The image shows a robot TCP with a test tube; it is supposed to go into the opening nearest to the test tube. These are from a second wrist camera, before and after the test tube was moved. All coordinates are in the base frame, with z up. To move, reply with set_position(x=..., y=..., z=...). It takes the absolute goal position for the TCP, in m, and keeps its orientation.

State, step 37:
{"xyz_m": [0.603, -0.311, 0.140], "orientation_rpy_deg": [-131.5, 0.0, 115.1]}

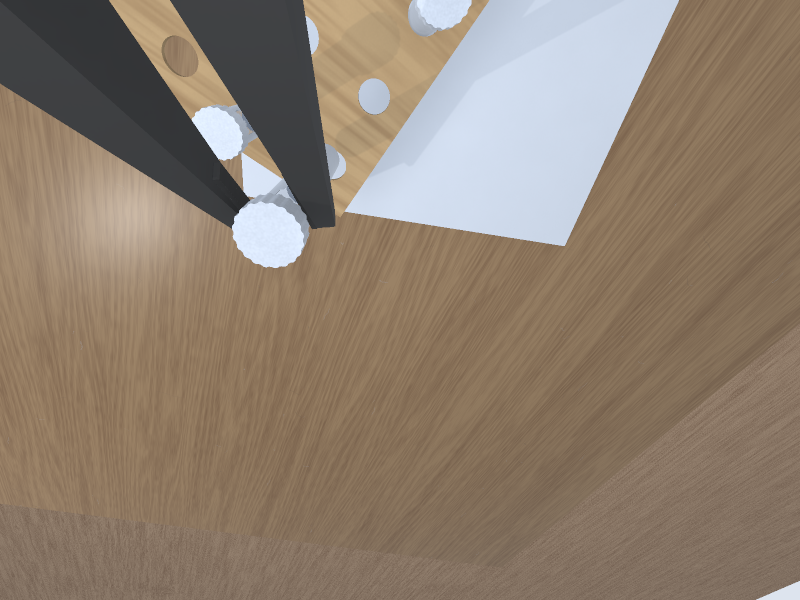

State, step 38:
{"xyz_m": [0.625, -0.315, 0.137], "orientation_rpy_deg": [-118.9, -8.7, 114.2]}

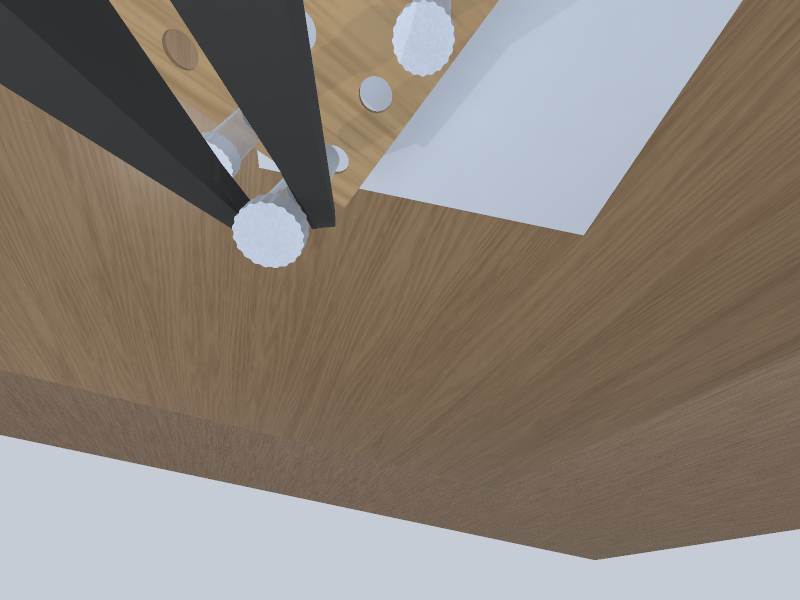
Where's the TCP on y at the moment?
-0.315 m
